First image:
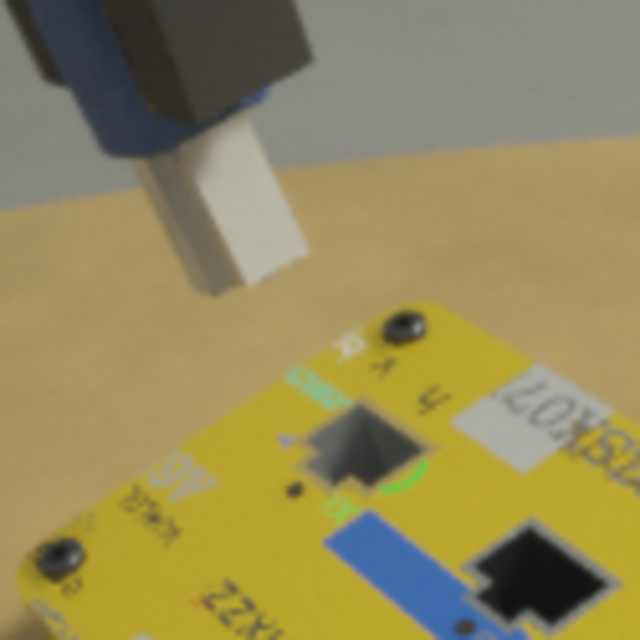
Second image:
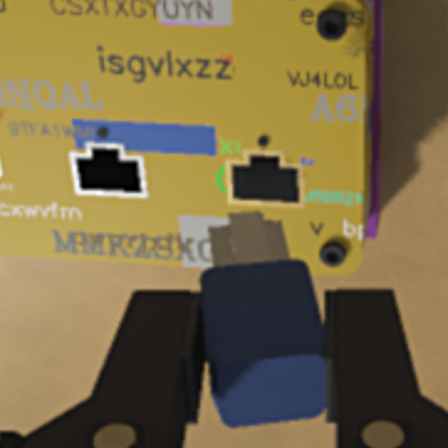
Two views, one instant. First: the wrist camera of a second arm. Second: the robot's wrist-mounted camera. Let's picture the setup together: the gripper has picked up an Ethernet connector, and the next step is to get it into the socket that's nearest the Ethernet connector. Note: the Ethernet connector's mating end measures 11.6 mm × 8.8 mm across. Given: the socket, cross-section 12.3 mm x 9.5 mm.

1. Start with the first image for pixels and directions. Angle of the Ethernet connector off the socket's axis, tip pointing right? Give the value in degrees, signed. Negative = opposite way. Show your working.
Tip at (255, 266)
10 mm back along its center line: (210, 173)
If it were straight, that would be at (221, 179)
The difference has a component of 9.1 px left
At about 11.26 px/mm, that's 9.1 / 11.26 = 0.8 mm
Its back end leans asin(0.8 / 10) = 5° that way, so its tip points right
So: 5
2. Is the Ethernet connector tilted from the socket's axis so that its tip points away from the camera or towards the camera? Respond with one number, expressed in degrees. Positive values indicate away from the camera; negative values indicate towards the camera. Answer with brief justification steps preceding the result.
If it were straight, the Ethernet connector would be seen about 60° from end-on
It's seen about 75° from end-on
Its back end leans 75 - 60 = 15° away from the camera, so its tip points towards the camera
So: -15
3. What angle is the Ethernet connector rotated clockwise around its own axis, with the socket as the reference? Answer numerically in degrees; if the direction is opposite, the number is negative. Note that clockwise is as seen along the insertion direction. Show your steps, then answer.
Across its tip, its midline runs from (215, 290) to (294, 243)
Matched to the socket, that would run from (215, 290) to (294, 243)
So it's rolled about 0°
So: 0
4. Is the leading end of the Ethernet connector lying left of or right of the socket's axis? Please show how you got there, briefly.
Tip at (255, 266), socket at (364, 445)
Gap along the axis ≈ 24.5 mm
Pushed straight in, it lands at (330, 458)
Its miss has a component of 36.4 px left
Scale that way ≈ 9.87 px/mm
Offset = 36.4 / 9.87 = 3.7 mm
So: Left
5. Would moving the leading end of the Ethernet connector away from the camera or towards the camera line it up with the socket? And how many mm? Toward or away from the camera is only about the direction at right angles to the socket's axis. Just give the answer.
0.0 mm
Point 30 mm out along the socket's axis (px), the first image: (275, 204)
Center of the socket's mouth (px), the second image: (265, 183)
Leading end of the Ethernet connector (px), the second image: (245, 240)
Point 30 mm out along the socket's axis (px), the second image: (232, 277)
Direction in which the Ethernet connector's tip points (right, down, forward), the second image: [-0.17, -0.55, 0.82]
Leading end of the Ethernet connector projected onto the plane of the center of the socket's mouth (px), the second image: (271, 167)
